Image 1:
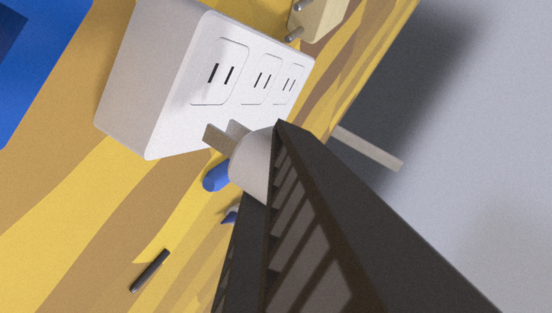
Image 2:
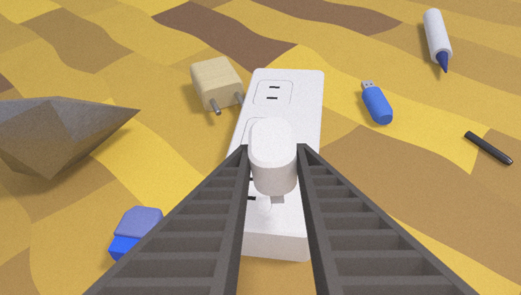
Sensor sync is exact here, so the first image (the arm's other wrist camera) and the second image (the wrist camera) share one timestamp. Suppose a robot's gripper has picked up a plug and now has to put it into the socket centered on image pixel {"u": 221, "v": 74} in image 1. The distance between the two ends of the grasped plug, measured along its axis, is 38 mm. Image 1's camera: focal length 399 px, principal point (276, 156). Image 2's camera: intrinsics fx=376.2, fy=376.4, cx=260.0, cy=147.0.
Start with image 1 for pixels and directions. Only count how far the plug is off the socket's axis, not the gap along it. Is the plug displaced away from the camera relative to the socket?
No
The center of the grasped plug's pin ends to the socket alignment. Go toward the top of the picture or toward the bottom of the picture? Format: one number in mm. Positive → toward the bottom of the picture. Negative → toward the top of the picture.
-17.1
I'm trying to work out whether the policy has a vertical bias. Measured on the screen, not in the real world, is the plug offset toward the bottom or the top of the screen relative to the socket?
Bottom
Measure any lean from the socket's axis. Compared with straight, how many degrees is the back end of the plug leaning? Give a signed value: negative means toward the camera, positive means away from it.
-7°
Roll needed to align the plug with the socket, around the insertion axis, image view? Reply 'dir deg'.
cw 9
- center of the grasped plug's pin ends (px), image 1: (216, 128)
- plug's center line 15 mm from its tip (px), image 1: (251, 150)
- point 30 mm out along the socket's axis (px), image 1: (292, 114)
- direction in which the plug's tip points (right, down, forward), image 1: [-0.80, -0.50, 0.33]
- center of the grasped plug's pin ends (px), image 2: (277, 191)
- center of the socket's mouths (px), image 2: (250, 188)
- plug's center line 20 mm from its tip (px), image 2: (274, 165)
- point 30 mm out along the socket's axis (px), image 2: (245, 146)
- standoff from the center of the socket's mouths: 11.0 mm
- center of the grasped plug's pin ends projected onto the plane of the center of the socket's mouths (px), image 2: (278, 205)
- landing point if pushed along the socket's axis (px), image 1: (191, 113)
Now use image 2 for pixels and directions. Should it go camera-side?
No.
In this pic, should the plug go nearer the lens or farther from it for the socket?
Farther
